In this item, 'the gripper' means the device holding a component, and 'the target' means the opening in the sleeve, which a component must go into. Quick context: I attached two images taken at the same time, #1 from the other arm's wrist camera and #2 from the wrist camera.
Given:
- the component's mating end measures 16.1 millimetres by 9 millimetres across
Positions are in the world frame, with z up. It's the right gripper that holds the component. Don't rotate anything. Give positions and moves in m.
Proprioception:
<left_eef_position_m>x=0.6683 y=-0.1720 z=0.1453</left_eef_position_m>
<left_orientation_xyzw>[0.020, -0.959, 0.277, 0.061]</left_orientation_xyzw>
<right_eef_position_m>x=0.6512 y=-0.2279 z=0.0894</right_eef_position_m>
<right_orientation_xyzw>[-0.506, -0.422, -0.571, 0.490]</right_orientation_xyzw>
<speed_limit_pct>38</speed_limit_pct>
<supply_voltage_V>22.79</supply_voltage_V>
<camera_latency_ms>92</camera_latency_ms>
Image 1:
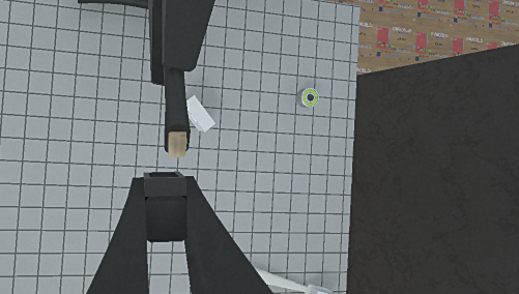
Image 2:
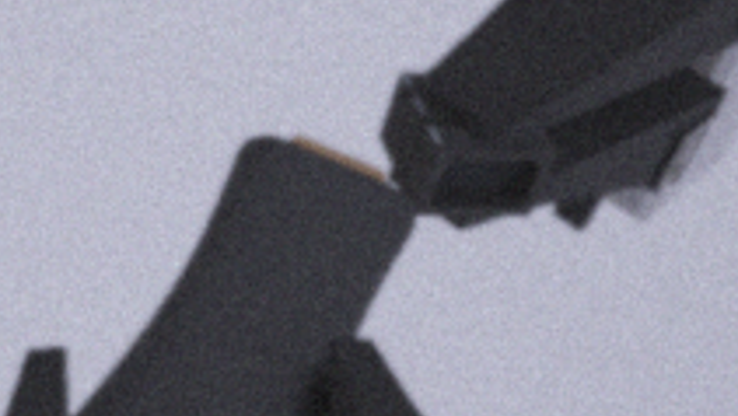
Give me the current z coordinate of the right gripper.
0.0894 m
